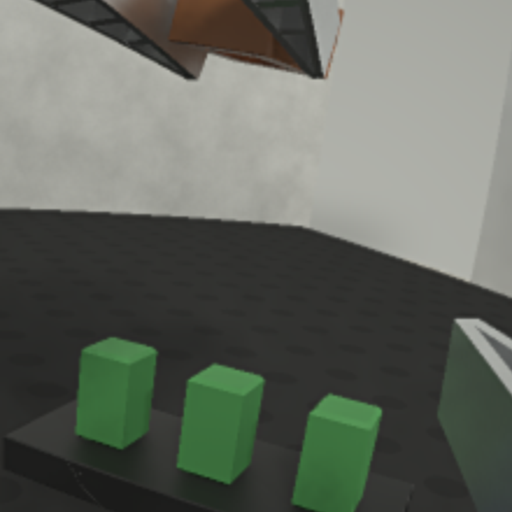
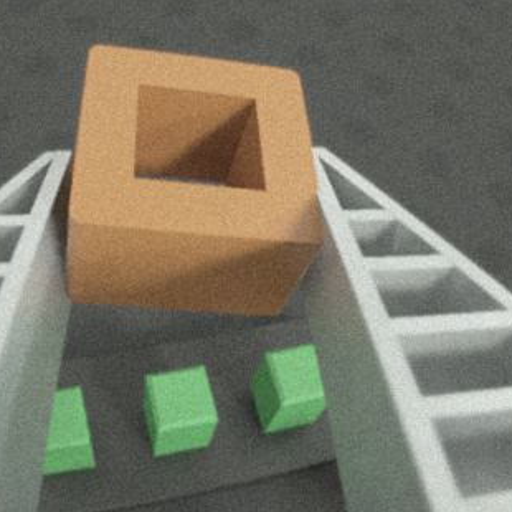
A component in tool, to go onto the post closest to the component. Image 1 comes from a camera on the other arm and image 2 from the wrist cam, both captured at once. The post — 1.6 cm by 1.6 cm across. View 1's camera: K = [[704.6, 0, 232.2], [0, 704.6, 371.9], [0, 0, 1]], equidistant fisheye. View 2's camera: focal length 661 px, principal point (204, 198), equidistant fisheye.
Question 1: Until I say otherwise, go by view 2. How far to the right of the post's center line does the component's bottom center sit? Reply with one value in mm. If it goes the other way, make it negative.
-6.4
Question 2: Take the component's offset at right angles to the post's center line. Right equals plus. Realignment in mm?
6.4 mm
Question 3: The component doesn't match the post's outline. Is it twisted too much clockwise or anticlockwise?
clockwise
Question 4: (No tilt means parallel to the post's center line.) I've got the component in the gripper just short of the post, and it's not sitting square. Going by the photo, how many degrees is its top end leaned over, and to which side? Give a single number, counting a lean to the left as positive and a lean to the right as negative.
-6°
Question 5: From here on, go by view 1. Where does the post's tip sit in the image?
(227, 375)
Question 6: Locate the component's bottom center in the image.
(249, 59)
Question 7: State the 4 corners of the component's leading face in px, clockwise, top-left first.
(165, 40), (268, 57), (328, 80), (233, 61)
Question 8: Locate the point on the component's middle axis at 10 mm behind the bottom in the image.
(258, 22)
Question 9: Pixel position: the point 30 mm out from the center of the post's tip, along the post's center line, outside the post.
(243, 266)
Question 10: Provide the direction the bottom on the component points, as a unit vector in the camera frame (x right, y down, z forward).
[-0.23, 0.91, 0.35]
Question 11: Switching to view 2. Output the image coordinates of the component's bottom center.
(174, 220)
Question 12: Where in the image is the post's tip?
(181, 396)
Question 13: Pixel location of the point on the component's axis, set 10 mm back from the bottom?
(186, 178)
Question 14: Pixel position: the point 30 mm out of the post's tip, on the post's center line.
(190, 352)
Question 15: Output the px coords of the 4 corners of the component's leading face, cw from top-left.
(81, 134), (264, 154), (281, 317), (64, 301)
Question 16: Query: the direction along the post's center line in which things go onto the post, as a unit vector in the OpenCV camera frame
[-0.10, 0.59, 0.80]
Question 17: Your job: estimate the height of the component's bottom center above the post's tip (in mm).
83.1
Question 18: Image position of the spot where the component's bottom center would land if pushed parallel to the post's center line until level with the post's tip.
(156, 400)
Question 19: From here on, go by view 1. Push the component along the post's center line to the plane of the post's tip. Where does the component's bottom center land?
(205, 369)
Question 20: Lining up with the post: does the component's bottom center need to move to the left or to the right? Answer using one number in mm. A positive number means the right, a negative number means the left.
6.2
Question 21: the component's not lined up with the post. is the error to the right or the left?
to the left
